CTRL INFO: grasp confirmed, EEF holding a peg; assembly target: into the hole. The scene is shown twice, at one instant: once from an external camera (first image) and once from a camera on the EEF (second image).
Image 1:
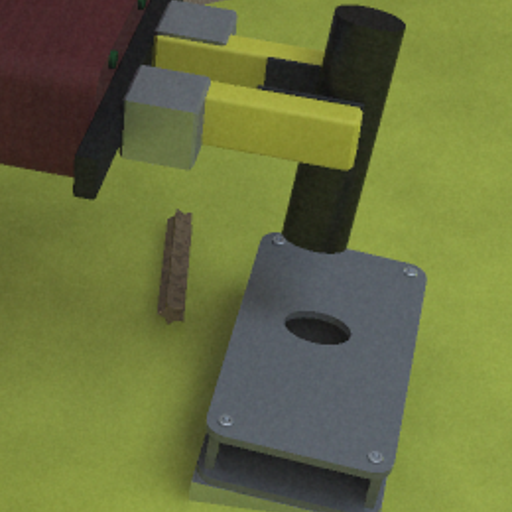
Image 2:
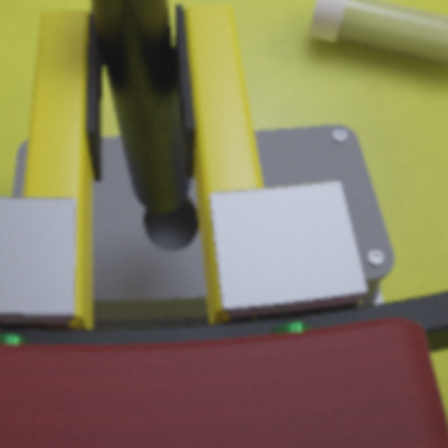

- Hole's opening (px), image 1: (317, 327)
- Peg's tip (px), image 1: (314, 239)
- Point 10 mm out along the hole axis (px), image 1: (324, 301)
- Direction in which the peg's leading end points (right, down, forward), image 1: [-0.18, 0.77, 0.61]
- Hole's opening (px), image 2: (171, 219)
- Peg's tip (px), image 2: (161, 178)
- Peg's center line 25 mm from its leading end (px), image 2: (148, 106)
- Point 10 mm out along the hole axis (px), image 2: (171, 198)
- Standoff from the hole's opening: 29 mm
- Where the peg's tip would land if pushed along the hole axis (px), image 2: (161, 241)
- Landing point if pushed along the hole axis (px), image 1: (296, 316)

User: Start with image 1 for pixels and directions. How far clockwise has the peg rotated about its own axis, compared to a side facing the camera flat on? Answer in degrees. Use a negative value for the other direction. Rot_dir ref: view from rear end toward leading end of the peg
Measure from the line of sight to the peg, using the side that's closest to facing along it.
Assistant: 0

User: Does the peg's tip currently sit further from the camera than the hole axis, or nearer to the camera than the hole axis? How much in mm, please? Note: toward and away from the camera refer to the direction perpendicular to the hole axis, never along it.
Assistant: 3 mm further

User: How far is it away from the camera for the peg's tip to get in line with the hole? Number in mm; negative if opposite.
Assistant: -3

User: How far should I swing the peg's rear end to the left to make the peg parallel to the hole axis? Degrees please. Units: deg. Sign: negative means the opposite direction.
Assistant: 1

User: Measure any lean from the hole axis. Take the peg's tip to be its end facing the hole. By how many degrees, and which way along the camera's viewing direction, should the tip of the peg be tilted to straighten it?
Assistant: 6° away from the camera

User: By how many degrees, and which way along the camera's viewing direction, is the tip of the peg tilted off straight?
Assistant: 6° toward the camera

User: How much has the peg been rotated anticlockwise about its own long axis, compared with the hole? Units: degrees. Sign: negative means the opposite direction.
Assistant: 0

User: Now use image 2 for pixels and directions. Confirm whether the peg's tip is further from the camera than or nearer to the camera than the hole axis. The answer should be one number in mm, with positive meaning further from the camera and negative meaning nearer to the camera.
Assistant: -7

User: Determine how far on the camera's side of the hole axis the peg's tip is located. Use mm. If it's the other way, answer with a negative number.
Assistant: 7
